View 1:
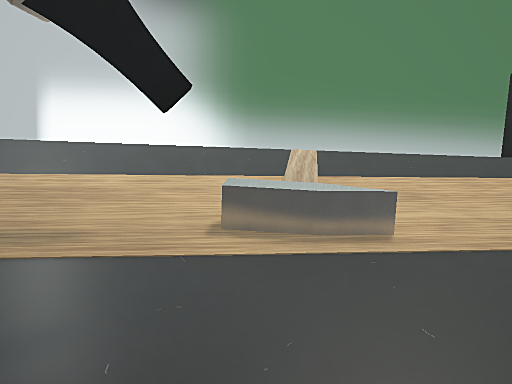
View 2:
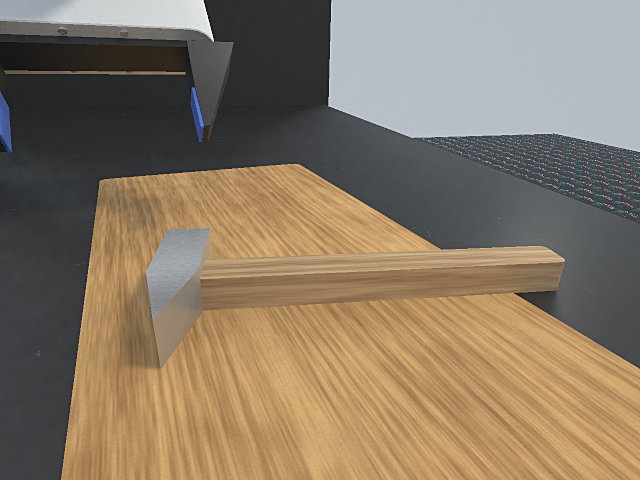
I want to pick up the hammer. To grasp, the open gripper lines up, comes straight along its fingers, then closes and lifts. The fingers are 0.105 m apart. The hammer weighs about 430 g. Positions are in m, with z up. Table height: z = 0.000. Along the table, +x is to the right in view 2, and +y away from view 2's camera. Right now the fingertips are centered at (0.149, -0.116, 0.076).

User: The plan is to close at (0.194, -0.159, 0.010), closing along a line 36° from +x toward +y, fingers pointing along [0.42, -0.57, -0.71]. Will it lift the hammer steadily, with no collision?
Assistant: Yes.
